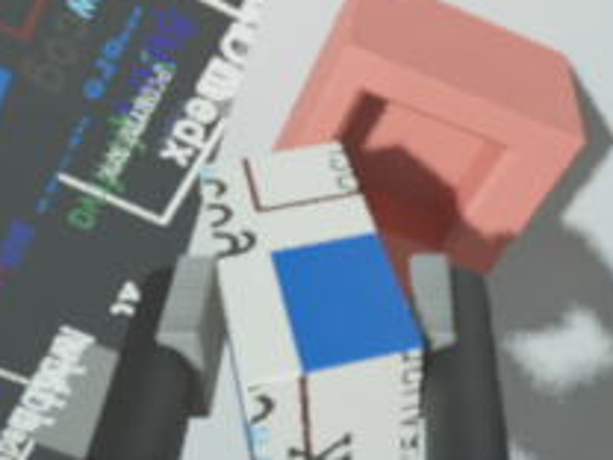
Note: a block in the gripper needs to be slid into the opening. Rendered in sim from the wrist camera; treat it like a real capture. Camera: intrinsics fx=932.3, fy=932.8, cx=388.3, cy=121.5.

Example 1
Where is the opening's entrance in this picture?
(403, 181)
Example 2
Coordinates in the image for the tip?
(273, 206)
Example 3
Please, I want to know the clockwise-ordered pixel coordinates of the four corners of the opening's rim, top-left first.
(364, 96), (507, 153), (437, 256), (305, 207)
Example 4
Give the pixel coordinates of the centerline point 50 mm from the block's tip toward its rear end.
(327, 388)
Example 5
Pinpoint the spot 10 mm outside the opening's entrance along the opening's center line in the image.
(401, 209)
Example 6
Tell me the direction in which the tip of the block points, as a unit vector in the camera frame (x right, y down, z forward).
[-0.28, -0.55, 0.78]
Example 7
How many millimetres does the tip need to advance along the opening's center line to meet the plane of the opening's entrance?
16.1 mm
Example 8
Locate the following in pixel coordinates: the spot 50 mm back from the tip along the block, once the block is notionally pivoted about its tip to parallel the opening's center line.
(231, 397)
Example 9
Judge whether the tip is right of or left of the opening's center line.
Left
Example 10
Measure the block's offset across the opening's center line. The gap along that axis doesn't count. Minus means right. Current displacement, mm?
27.6 mm
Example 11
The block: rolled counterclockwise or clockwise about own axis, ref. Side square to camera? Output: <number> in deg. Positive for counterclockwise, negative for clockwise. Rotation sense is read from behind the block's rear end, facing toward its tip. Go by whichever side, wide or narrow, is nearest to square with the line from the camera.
-9
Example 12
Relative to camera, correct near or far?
Far
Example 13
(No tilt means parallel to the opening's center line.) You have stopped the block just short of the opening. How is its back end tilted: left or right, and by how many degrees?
Right, 19°
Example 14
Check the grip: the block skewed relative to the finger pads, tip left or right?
Left
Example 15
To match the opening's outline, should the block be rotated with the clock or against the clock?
with
